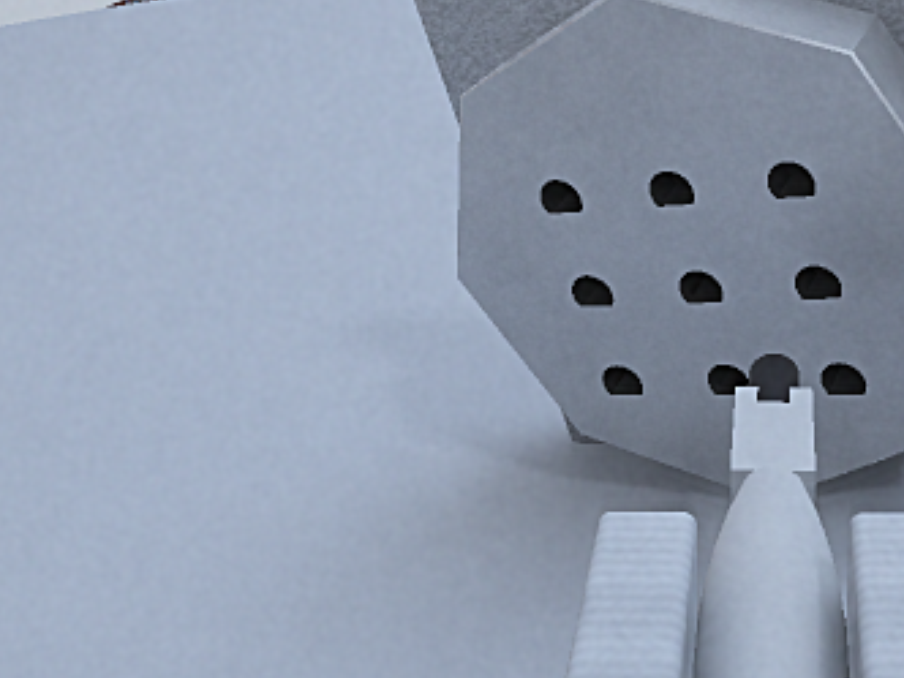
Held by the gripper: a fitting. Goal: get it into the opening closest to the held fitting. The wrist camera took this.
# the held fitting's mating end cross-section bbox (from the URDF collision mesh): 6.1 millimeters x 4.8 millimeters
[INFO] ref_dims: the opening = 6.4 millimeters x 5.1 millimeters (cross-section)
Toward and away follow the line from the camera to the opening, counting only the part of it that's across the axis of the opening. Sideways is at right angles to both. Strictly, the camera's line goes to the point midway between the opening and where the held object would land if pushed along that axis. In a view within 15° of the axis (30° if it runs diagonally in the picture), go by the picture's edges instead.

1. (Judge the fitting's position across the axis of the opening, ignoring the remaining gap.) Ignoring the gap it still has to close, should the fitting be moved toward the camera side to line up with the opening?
Yes

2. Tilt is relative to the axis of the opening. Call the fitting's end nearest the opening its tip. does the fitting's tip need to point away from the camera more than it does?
no

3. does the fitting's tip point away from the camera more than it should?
yes

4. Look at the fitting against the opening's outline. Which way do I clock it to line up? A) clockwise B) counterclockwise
B

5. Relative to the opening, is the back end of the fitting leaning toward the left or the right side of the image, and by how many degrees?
Toward the right side, 14 degrees

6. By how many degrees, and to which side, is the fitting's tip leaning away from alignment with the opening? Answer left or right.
14 degrees, left

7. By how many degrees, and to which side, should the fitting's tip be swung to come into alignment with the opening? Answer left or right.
14 degrees, right
